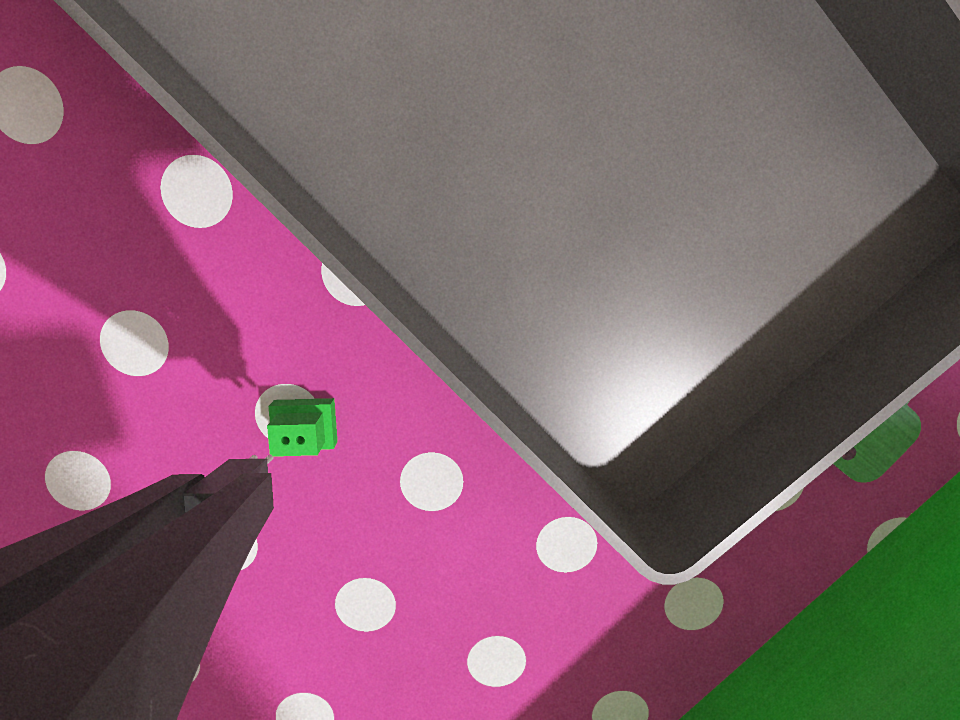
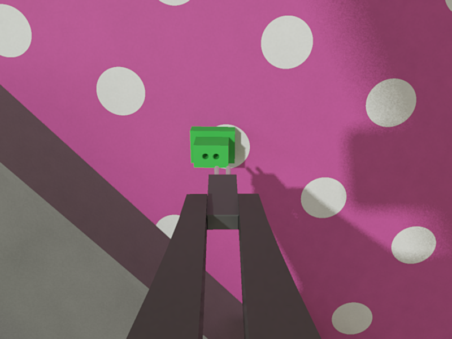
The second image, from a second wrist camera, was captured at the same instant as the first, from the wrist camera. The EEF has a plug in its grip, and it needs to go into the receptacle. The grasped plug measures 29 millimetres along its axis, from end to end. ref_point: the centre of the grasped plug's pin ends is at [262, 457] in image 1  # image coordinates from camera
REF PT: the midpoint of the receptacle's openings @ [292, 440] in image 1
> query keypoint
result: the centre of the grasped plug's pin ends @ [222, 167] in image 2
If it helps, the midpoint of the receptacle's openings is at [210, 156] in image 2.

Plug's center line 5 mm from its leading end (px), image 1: [254, 464]
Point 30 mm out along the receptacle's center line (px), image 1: [253, 496]
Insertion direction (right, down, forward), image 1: [-0.03, -0.24, 0.97]
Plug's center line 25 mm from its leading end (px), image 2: [222, 213]
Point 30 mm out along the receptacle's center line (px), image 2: [203, 197]
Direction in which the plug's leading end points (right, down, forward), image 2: [-0.01, -0.47, 0.88]
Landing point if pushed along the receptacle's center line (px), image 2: [223, 156]
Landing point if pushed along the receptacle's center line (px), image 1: [274, 441]
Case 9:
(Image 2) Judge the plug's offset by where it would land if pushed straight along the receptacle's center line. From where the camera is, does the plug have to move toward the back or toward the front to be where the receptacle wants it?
back
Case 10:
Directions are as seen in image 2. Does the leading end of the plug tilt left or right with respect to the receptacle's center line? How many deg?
Left, 3 degrees
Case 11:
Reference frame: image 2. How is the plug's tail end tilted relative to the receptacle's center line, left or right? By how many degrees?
Right, 3 degrees
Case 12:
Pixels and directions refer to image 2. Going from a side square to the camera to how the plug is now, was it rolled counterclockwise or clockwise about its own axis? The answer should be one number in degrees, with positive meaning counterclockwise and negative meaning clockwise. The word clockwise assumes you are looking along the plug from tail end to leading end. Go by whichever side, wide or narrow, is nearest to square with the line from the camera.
0
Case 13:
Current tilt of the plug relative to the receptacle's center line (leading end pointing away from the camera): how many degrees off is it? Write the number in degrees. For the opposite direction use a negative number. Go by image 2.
-5
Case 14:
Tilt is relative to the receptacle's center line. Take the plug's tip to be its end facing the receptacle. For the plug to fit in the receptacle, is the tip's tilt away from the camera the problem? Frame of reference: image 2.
No
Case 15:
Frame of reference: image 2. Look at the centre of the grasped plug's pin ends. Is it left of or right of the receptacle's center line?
Right
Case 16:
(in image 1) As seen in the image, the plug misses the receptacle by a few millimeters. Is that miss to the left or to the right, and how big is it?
To the left, 4 mm
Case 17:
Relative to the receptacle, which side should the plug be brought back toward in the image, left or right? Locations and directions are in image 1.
Right
